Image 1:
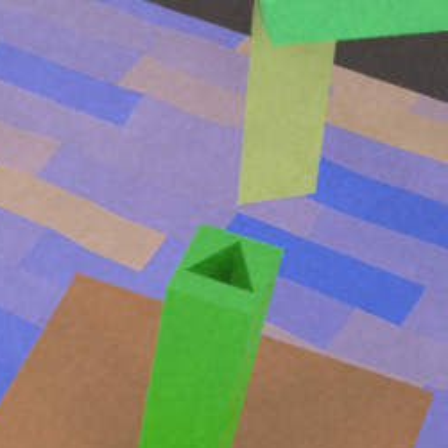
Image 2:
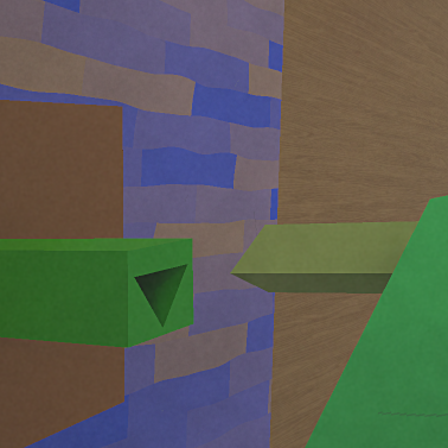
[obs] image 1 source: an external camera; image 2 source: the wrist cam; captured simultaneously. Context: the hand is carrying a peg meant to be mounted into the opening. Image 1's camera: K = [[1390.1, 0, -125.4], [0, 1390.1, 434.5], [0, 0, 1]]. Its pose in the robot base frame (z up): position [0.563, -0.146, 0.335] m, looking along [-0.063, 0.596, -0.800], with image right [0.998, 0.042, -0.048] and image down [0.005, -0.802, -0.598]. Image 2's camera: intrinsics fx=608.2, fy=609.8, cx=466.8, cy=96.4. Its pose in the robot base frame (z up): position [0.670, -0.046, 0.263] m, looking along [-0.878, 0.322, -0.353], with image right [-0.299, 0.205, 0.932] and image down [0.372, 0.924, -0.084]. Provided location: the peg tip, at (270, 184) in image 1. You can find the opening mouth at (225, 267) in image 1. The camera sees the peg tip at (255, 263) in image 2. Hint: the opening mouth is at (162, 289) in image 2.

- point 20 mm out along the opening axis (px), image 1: (246, 172)
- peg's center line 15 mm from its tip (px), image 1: (279, 97)
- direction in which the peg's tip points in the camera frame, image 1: [0.14, 0.63, 0.76]
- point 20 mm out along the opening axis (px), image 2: (254, 292)
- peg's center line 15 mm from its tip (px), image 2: (343, 262)
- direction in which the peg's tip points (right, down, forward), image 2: [-0.96, 0.07, 0.26]
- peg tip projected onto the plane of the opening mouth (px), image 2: (139, 261)
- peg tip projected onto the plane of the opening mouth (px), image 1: (242, 301)

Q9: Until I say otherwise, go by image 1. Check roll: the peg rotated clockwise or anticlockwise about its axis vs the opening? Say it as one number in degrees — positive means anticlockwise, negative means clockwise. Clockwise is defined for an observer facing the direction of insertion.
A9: +33

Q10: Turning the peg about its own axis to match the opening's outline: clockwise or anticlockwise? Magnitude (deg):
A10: 33° clockwise

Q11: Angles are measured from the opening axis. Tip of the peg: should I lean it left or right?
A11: Left.

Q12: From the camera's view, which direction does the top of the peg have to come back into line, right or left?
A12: Right

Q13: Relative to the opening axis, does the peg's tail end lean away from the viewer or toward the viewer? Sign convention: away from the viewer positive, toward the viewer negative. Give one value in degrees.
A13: +1

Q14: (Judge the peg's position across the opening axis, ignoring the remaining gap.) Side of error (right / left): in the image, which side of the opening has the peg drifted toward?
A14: Right

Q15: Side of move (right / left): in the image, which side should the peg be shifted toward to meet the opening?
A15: Left

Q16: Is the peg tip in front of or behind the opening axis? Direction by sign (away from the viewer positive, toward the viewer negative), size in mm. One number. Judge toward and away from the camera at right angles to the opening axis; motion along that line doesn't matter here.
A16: -6.4

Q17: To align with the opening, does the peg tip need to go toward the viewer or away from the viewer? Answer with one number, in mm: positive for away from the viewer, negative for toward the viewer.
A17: +6.4

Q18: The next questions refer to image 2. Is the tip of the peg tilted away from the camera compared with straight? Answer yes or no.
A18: no

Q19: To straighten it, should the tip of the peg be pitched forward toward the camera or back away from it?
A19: The tip should be pitched back away from the camera.
